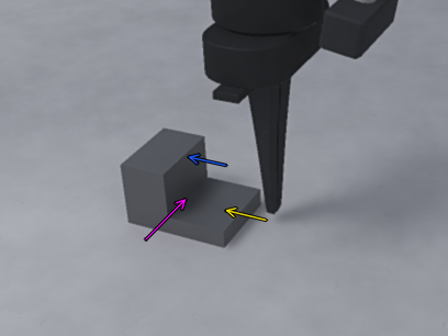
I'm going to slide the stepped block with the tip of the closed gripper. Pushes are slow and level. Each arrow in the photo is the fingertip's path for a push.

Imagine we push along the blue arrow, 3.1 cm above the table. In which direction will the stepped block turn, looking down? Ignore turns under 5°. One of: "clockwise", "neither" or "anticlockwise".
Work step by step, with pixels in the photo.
The push goes from [226, 165] to [189, 157].
In the photo, it goes mostly left.
The center of mass is at [179, 187]. Projected to the push's height, it's at [177, 173].
The push's line passes above the center of mass.
Pushing left, above the center of mass, turns it counterclockwise.
Answer: anticlockwise
